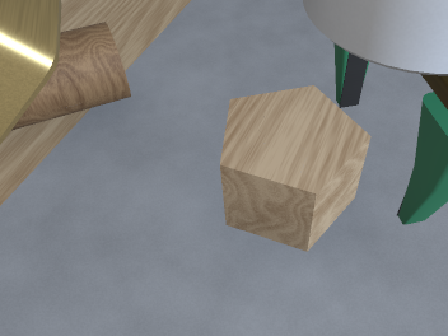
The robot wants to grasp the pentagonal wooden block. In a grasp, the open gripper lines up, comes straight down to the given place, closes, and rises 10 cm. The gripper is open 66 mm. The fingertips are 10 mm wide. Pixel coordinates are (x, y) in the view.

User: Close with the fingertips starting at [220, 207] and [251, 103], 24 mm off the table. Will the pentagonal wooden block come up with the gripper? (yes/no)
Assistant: yes
